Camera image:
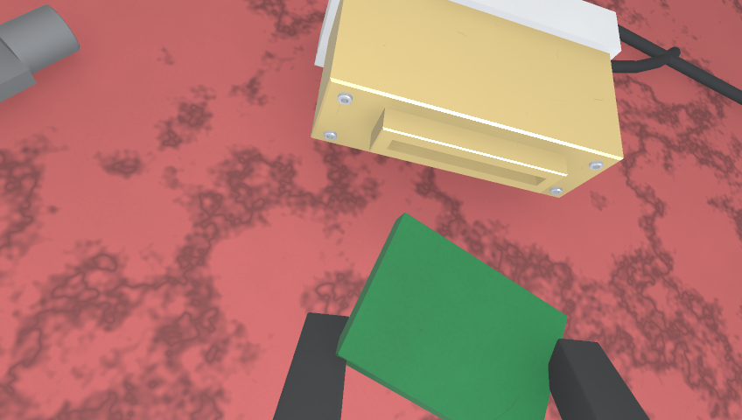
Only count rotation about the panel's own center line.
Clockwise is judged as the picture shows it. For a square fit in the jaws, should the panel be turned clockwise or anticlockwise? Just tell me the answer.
Anticlockwise
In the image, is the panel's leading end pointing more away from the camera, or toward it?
Away
